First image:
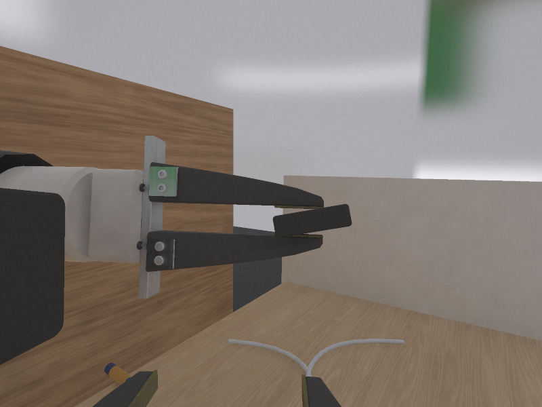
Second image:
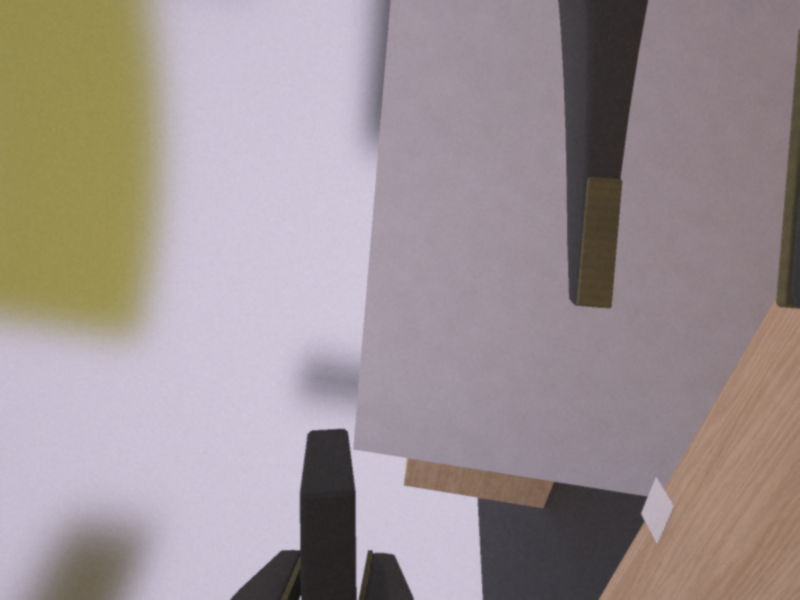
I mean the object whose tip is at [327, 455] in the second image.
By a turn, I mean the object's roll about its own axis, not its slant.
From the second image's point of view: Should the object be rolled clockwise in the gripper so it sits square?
yes
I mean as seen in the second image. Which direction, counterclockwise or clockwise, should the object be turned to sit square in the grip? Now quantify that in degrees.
clockwise, 11°
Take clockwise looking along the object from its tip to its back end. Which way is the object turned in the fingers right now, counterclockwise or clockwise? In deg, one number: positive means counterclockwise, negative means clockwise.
11
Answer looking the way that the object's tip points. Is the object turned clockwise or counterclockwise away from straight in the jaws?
clockwise
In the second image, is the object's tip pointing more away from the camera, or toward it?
toward
